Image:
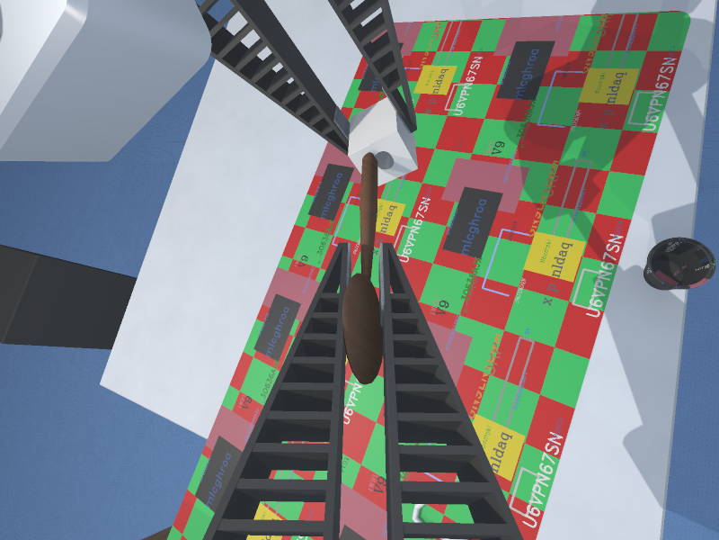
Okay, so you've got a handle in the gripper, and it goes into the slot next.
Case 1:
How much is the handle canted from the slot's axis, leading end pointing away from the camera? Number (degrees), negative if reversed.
-1

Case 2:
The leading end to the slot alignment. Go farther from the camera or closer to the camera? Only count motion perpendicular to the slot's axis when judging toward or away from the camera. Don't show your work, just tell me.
Farther

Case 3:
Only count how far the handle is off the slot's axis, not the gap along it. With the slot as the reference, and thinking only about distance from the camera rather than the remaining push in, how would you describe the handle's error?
Closer to the camera than the target

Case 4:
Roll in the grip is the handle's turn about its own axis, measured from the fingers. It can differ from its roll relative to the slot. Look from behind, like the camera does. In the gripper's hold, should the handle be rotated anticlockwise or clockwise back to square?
It should be rotated clockwise by 30 degrees.

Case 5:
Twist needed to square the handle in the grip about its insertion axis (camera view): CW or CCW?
CW
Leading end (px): (370, 156)
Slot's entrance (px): (384, 160)
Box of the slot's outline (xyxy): [374, 151, 394, 169]
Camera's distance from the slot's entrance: 19.7 cm
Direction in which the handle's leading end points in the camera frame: [0.04, -0.80, 0.60]

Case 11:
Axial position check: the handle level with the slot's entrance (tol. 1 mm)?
Yes
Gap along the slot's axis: 0.0 cm
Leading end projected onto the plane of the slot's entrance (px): (370, 156)
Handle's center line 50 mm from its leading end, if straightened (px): (369, 226)
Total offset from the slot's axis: 0.8 cm
